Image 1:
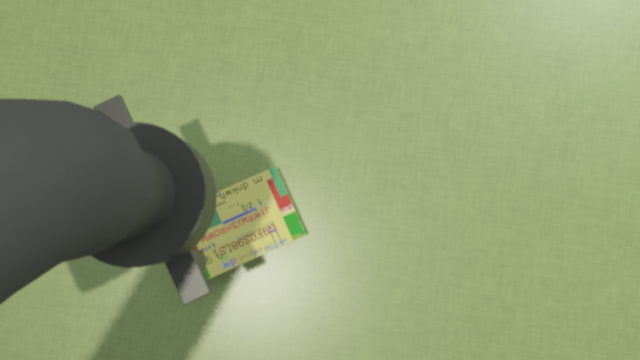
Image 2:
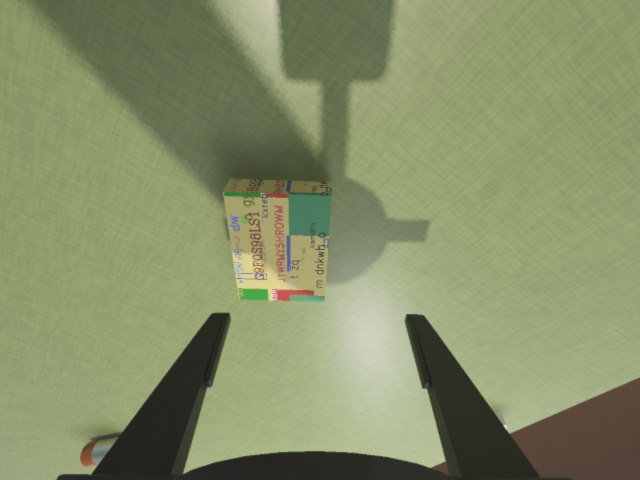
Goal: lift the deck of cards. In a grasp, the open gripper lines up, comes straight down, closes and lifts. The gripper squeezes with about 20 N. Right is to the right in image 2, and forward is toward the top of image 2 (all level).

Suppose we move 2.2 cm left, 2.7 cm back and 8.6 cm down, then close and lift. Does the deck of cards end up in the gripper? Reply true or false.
true

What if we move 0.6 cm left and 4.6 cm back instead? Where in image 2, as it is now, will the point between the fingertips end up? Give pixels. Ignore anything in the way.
(305, 380)

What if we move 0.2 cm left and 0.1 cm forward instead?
(312, 315)

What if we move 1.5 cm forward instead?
(317, 289)

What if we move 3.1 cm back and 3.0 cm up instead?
(317, 432)

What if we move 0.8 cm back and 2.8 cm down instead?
(318, 282)

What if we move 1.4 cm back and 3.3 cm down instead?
(318, 284)

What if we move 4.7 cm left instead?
(200, 316)
